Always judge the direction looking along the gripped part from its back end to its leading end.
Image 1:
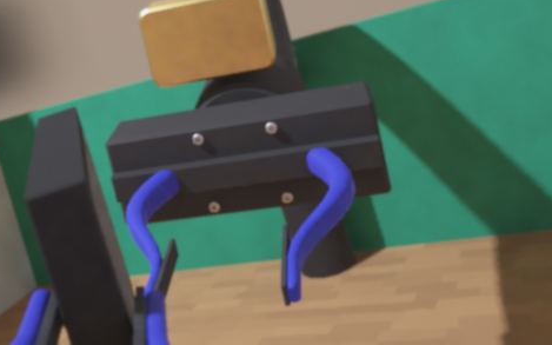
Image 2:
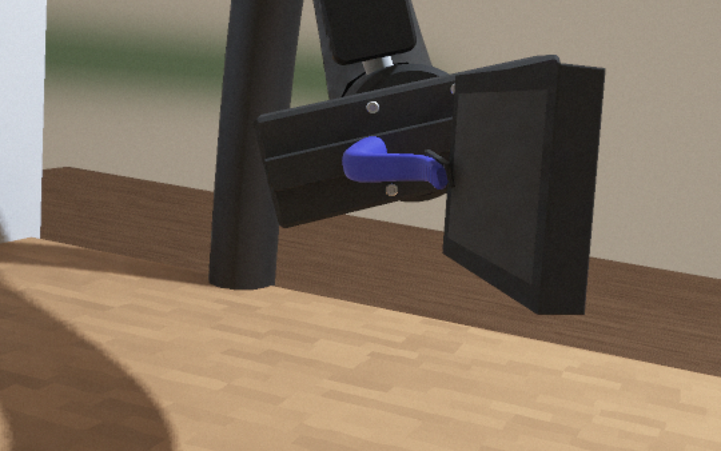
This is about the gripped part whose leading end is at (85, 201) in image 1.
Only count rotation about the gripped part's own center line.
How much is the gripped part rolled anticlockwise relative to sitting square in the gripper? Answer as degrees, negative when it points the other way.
17
